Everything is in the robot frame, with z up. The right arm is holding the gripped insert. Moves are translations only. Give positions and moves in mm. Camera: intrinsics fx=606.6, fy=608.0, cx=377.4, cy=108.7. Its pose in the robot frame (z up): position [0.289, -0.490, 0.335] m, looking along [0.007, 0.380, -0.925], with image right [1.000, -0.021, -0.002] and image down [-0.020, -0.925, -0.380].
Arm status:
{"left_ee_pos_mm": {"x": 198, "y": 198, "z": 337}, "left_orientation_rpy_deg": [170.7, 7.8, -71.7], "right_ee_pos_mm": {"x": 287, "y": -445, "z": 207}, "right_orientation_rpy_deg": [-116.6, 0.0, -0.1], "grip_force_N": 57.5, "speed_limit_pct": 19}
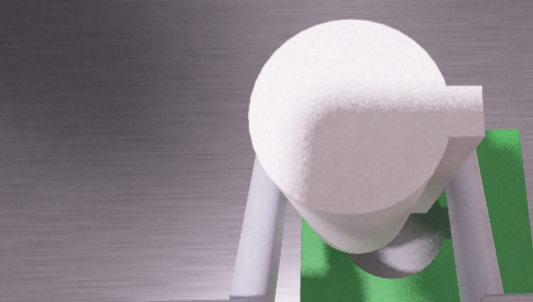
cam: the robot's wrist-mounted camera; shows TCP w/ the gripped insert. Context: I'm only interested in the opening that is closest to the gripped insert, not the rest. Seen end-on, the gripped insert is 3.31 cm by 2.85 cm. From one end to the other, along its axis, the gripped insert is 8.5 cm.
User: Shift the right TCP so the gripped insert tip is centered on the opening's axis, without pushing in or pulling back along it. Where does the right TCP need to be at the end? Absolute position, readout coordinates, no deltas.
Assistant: {"x": 296, "y": -450, "z": 207}
